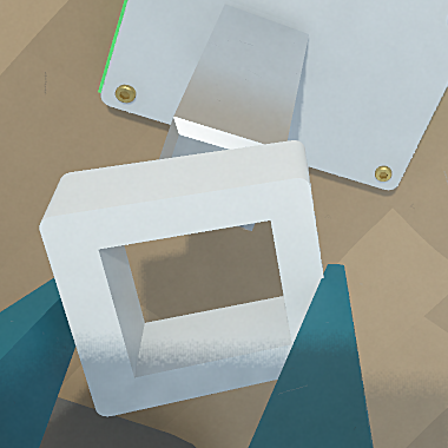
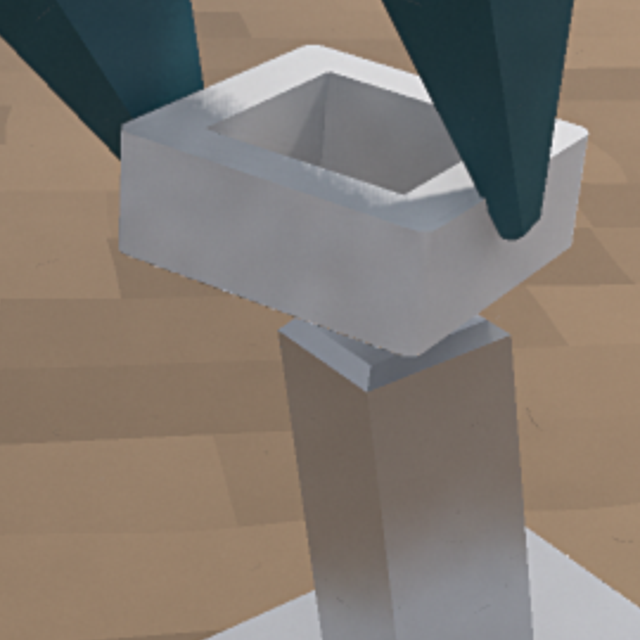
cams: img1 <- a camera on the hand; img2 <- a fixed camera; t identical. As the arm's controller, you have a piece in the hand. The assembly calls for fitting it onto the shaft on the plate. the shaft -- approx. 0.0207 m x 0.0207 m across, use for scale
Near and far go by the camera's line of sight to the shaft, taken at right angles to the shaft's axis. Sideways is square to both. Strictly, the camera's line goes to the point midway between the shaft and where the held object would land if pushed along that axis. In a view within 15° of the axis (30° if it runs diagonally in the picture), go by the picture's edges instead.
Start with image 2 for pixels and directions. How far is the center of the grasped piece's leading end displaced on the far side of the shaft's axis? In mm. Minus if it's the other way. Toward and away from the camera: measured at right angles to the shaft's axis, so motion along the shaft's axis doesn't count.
-5.3
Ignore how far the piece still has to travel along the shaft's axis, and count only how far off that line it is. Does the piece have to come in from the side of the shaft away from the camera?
No
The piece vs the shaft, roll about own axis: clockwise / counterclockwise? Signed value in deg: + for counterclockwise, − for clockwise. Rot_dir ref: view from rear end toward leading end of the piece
26.3
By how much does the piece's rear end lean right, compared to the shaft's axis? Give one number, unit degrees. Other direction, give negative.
10.8
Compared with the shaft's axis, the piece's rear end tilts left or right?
right
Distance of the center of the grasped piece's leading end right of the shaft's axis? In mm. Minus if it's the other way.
-3.6
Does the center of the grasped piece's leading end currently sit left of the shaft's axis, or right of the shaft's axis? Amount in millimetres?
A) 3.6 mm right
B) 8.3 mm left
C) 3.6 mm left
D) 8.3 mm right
C
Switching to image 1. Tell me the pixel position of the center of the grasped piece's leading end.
[206, 251]
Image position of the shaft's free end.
[212, 182]
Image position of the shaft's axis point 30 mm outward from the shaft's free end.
[176, 292]
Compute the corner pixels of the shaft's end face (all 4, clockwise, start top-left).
[179, 134], [270, 161], [243, 227], [155, 203]
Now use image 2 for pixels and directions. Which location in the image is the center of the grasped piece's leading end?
[353, 247]
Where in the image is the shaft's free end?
[391, 317]
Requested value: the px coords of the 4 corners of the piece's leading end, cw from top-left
[110, 251], [303, 153], [576, 244], [413, 362]
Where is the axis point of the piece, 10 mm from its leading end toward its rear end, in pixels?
[360, 167]
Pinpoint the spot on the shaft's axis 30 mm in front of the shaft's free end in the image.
[366, 85]
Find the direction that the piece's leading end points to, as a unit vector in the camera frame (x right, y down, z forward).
[-0.13, 0.86, 0.50]
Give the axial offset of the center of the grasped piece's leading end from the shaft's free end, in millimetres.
12.4 mm
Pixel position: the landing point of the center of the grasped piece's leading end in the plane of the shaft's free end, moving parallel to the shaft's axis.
[364, 341]
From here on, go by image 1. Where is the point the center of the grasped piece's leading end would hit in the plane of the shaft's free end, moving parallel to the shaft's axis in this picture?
[218, 209]
